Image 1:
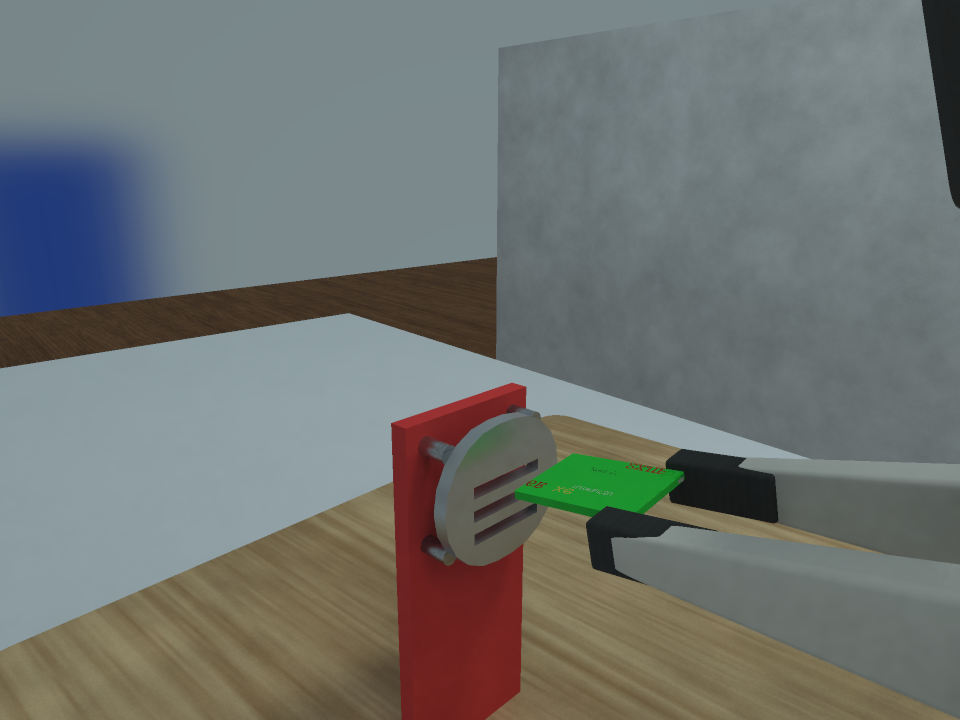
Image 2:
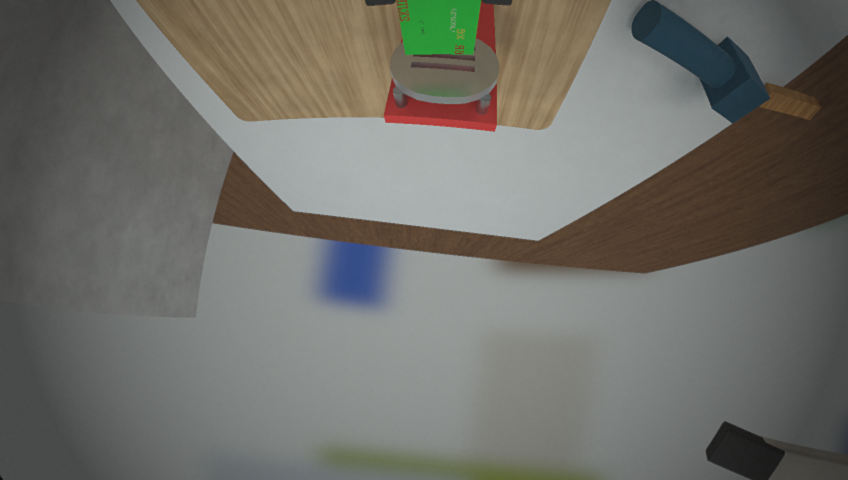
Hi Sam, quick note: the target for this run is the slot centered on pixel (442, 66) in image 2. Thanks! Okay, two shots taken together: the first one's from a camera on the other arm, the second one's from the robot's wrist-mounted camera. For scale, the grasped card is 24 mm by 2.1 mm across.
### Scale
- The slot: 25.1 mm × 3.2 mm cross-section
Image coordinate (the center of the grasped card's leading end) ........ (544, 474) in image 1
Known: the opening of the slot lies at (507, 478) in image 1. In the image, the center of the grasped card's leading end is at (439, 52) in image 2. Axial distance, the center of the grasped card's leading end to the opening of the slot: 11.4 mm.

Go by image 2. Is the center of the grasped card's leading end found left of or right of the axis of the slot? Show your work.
Leading end at (439, 52), slot at (442, 66)
Gap along the axis ≈ 11.4 mm
Pushed straight in, it lands at (438, 73)
Its miss has a component of 3.8 px left
Scale that way ≈ 2.58 px/mm
Offset = 3.8 / 2.58 = 1.5 mm
Answer: left

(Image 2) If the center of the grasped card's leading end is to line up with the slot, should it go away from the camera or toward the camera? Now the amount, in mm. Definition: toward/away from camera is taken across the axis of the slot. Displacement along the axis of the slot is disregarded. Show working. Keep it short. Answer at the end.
Image 2: leading end at (439, 52), slot at (442, 66)
Image 1: leading end at (544, 474), slot at (507, 478)
Let g be the gap along the axis, d the offset away from image 2's camera, and s the offset to the right in image 2
s ≈ -1.5 mm
In image 2 it looks 5.2 mm out along the axis: 0.71 g + 0.7 d + 0.01 s = 5.2
In image 1 it looks -4.2 mm across the axis (down is positive): 0.81 d + 0.59 s = -4.2
Solving: g = 11.4 mm, d = -4.1 mm
Answer: away, 4.1 mm

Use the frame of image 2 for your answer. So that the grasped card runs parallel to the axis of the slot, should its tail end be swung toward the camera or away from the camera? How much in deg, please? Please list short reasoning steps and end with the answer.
Leading end at (439, 52)
20 mm back along its center line: (438, 13)
If it were straight, that would be at (439, 7)
The difference has a component of 5.0 px toward the camera
At about 1.7 px/mm, that's 5.0 / 1.7 = 2.9 mm
Its tail end leans asin(2.9 / 20) = 8° that way, so its leading end points away from the camera
Answer: away, 8 degrees

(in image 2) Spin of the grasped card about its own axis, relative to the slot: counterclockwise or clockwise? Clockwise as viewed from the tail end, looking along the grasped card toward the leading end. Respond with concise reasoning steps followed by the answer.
Across its leading end, its midline runs from (405, 53) to (473, 52)
Matched to the slot, that would run from (405, 50) to (473, 55)
So it's rolled about 5° counterclockwise
Answer: counterclockwise
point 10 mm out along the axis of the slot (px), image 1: (537, 490)
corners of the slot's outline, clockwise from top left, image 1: (474, 488), (538, 458), (537, 469), (474, 499)
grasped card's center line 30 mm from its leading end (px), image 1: (650, 496)
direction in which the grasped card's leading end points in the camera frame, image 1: [-0.72, -0.05, 0.70]
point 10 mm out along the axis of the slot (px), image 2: (443, 47)
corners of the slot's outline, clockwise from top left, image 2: (411, 61), (474, 66), (474, 72), (410, 67)
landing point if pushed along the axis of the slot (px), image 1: (510, 461)
